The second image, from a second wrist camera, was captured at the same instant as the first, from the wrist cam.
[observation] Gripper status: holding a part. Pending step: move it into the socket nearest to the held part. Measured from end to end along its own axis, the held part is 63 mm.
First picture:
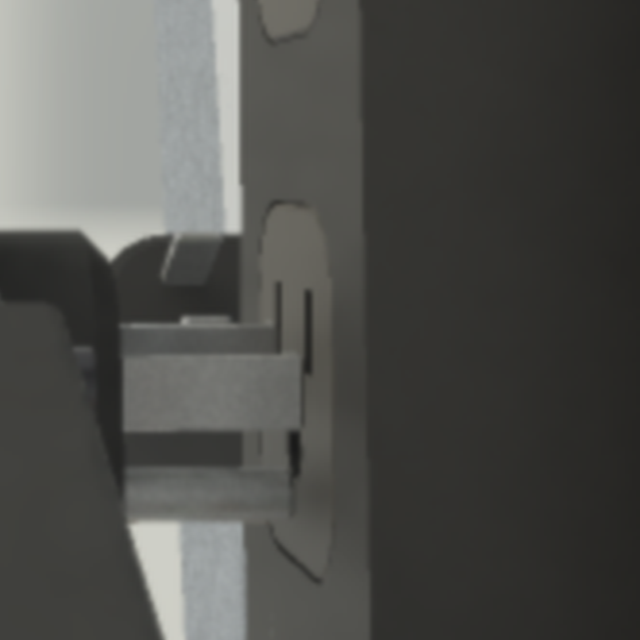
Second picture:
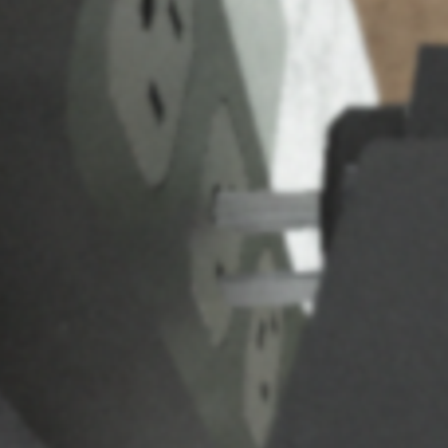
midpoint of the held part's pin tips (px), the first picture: (291, 429)
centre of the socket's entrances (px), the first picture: (293, 382)
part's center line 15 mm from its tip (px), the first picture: (126, 432)
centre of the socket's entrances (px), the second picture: (222, 222)
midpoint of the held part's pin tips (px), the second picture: (221, 233)
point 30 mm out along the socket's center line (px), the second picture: (419, 222)
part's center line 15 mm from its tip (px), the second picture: (323, 229)
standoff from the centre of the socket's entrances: 1.1 mm
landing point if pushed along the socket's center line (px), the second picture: (214, 233)
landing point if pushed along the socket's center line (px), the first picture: (303, 429)
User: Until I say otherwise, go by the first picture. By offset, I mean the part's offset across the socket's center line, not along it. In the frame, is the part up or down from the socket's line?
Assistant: It's down from the line in the frame.
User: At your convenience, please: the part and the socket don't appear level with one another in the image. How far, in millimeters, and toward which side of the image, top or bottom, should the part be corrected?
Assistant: Toward the top, 4.3 mm
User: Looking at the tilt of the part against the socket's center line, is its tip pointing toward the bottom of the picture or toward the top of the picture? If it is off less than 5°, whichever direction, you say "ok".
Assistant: ok
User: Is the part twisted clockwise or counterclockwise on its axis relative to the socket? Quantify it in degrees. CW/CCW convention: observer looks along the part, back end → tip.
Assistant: clockwise, 7.6°
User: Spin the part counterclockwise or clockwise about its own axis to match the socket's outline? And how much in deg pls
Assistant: counterclockwise, 7.6°
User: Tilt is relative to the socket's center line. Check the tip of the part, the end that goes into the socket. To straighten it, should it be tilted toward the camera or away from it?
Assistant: Away from it
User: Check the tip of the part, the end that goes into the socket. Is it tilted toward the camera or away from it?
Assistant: Toward the camera
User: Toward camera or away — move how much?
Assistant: 3.3 mm away from the camera.
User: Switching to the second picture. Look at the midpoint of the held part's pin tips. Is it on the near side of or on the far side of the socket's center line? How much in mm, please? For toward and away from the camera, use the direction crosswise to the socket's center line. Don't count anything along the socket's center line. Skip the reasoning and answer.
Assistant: near side, 5.2 mm
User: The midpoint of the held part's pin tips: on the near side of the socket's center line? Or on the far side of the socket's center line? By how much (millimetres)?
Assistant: near side, 5.2 mm
